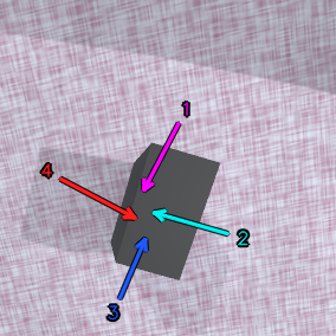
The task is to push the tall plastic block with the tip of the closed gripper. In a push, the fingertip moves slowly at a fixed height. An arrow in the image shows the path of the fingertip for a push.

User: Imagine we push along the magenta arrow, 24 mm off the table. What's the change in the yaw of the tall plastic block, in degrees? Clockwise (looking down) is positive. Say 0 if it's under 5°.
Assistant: -17
